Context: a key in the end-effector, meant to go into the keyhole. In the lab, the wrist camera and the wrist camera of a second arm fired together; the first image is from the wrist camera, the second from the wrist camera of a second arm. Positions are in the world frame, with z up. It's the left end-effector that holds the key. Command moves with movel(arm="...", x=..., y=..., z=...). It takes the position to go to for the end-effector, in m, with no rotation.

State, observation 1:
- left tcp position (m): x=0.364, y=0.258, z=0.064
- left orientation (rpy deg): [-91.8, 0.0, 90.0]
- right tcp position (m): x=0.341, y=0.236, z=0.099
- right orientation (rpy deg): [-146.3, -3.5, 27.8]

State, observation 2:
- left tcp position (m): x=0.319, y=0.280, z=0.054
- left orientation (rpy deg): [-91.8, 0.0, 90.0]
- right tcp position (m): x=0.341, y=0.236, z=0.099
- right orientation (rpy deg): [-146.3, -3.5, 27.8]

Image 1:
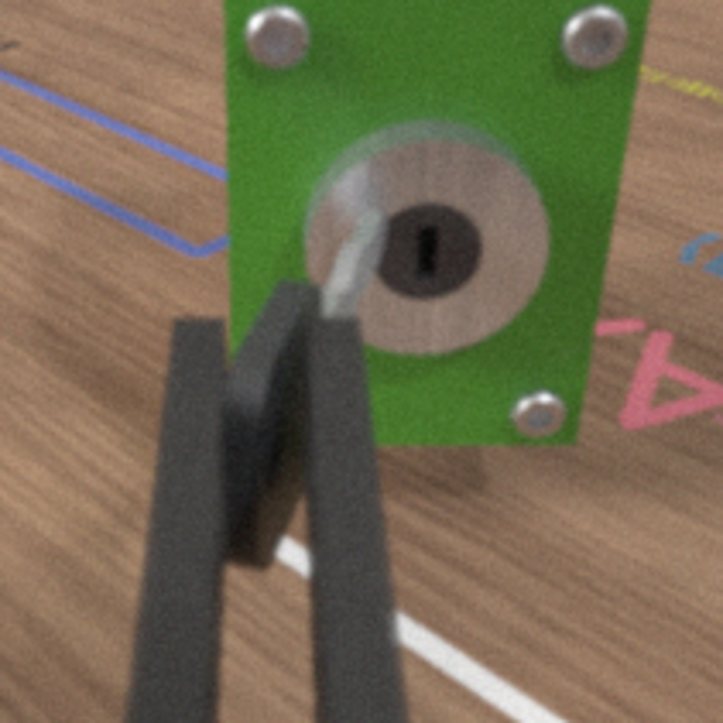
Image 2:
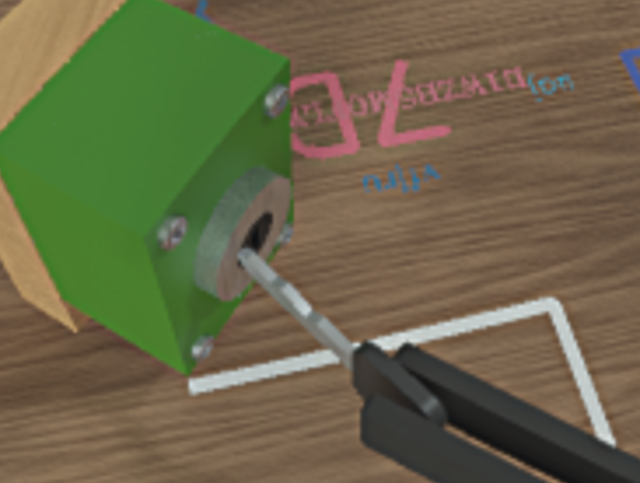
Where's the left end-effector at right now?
x=0.319, y=0.280, z=0.054
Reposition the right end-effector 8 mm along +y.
movel(arm="right", x=0.341, y=0.244, z=0.099)
